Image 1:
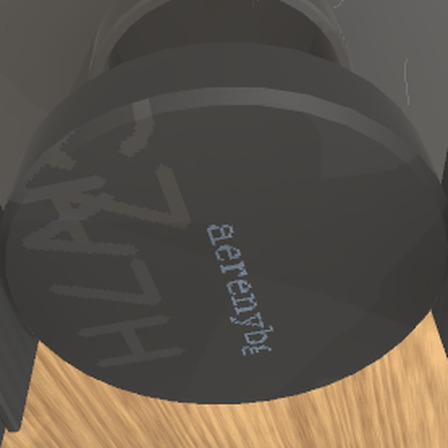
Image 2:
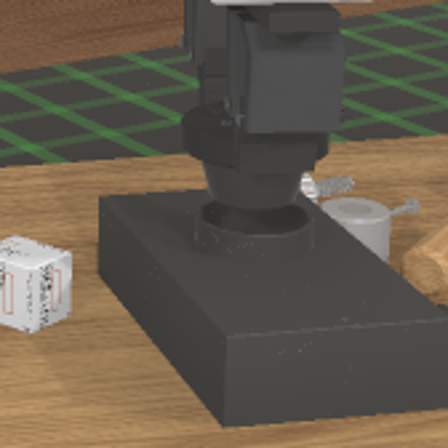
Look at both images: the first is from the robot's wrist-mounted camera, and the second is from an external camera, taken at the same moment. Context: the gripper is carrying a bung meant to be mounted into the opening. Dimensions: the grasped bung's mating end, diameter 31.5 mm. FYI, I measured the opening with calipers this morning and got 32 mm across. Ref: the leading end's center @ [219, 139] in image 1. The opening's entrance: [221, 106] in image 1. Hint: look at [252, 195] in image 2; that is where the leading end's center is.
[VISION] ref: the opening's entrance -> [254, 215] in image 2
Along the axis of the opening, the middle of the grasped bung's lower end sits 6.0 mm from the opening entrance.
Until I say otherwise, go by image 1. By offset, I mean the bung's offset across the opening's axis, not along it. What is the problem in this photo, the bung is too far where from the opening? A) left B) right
A
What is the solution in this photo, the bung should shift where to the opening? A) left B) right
B
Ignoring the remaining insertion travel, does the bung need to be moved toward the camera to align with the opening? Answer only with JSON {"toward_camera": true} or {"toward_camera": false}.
{"toward_camera": true}
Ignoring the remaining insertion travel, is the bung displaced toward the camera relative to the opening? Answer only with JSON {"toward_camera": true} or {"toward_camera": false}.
{"toward_camera": false}
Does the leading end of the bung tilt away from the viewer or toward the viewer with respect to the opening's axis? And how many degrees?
0 degrees
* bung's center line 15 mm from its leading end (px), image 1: [223, 223]
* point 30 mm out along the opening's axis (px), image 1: [237, 279]
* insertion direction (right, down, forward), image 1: [-0.04, -0.65, 0.76]
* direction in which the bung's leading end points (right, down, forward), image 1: [-0.02, -0.65, 0.76]
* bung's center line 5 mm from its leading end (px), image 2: [252, 179]
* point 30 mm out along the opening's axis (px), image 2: [258, 120]
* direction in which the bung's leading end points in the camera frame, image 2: [0.02, 0.97, 0.23]
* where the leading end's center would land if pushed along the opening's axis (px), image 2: [251, 214]
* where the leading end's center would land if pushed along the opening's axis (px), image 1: [217, 112]
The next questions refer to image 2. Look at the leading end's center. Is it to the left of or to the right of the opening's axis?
left
